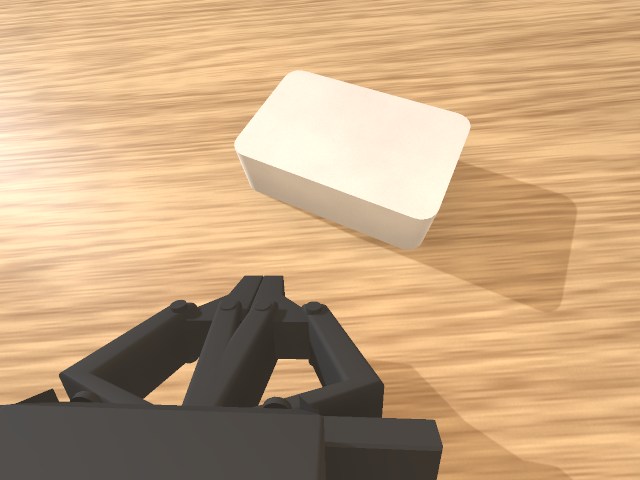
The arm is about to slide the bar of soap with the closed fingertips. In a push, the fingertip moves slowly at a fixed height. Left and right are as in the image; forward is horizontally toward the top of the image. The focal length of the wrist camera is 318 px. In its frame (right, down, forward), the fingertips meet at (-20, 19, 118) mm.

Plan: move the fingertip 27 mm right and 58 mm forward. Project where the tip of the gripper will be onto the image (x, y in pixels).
(333, 166)

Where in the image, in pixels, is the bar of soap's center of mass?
(350, 154)

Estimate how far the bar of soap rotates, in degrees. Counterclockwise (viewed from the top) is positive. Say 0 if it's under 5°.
0

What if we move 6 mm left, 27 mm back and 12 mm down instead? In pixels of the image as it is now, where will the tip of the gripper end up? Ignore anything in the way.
(251, 372)
